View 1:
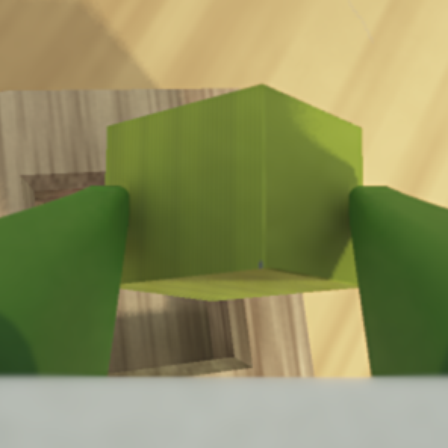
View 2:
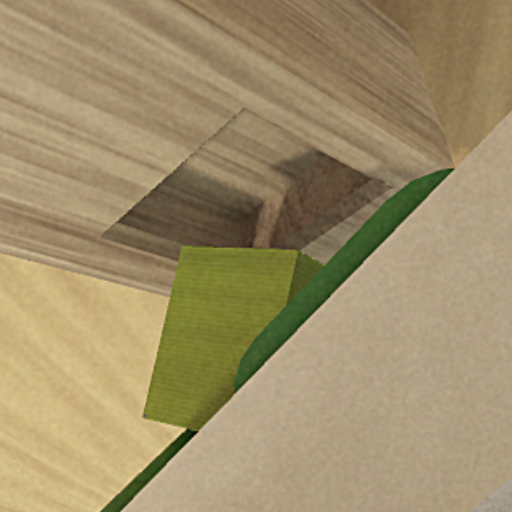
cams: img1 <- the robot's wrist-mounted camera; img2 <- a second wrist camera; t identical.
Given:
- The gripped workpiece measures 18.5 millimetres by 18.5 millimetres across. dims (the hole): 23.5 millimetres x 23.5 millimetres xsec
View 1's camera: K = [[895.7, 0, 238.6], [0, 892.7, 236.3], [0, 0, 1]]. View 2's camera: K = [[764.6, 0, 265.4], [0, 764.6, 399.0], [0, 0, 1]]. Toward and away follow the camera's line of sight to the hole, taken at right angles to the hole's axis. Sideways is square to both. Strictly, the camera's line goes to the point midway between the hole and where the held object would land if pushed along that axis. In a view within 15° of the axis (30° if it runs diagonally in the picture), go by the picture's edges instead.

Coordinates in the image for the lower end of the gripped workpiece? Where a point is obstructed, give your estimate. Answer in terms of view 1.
(160, 218)
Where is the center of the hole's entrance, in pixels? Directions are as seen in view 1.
(140, 274)
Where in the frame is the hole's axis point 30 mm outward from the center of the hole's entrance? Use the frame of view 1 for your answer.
(223, 232)
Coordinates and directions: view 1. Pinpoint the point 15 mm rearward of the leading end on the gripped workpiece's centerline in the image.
(259, 201)
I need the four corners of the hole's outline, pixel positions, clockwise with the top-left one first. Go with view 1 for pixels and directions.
(35, 187), (215, 178), (239, 356), (56, 380)
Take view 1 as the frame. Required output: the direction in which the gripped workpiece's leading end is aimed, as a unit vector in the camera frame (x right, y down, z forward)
[-0.78, 0.11, 0.62]
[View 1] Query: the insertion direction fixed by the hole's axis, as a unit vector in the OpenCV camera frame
[-0.36, 0.17, 0.92]
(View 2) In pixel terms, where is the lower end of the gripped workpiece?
(280, 269)
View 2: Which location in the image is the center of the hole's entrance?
(248, 211)
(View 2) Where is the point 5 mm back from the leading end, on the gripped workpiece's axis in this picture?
(272, 306)
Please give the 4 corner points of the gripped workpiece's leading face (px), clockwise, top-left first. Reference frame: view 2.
(182, 244), (298, 249), (375, 293), (266, 285)
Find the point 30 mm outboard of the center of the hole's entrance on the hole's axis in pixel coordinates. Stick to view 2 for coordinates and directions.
(298, 433)
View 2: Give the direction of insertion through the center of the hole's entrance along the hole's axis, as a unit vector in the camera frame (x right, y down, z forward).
[-0.20, -0.92, 0.33]
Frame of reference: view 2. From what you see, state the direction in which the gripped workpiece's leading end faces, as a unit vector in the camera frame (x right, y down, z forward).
[0.22, -0.97, 0.04]
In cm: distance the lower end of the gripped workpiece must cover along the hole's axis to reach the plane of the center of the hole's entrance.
0.6 cm
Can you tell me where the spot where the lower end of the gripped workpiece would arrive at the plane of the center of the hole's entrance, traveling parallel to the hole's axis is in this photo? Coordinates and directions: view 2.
(271, 230)
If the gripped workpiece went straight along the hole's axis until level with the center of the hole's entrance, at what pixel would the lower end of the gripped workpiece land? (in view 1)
(147, 227)
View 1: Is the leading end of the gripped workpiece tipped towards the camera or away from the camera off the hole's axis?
Towards
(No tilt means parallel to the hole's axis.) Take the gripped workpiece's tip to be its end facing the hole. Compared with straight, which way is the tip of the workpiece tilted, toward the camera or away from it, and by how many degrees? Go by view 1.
Toward the camera, 25°
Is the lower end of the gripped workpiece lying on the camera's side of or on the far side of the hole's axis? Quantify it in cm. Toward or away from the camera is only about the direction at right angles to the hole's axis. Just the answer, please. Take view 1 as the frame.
0.4 cm to the far side
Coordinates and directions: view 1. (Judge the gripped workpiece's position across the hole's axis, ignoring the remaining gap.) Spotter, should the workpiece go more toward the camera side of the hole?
Yes
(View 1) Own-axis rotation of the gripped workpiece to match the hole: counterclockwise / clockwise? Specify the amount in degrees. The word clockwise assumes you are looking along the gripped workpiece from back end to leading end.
8° counterclockwise
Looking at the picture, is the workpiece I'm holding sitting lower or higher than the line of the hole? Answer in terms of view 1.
higher
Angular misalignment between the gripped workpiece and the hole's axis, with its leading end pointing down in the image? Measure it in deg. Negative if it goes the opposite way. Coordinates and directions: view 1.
-16
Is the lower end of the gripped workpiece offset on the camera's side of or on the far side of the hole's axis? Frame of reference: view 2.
Far side
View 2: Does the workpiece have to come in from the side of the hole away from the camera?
Yes
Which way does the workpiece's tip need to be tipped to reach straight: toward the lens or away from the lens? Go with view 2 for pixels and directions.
Away from the lens, by 16°.
